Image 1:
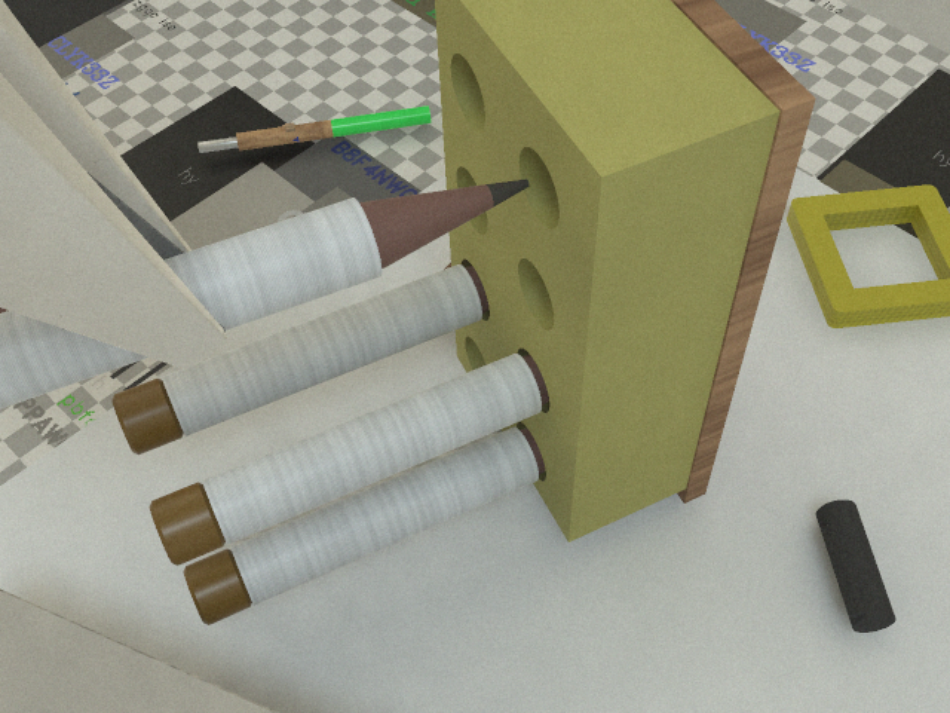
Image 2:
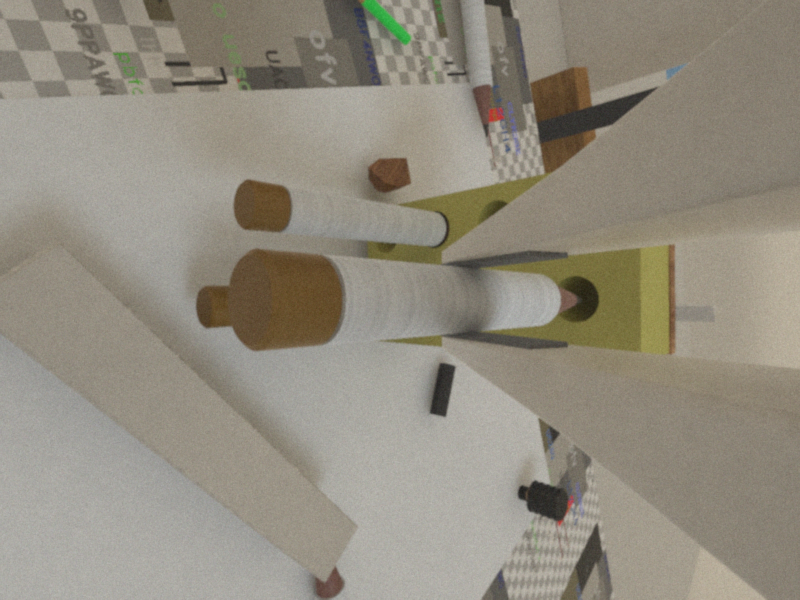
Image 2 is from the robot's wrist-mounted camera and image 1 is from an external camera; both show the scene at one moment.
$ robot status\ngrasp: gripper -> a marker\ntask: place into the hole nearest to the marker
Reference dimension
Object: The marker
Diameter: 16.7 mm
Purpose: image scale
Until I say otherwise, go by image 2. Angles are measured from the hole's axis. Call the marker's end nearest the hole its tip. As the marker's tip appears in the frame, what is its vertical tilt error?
Tip tilted down
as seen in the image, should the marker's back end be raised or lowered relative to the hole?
it should be lowered.
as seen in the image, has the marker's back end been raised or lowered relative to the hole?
it's been raised.
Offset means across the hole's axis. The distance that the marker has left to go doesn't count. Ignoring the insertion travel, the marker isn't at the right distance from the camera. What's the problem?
It's too close to the camera.
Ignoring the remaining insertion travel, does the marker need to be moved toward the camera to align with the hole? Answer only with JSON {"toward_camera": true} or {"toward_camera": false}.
{"toward_camera": false}
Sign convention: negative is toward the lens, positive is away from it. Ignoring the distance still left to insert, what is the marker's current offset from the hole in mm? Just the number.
-2.9
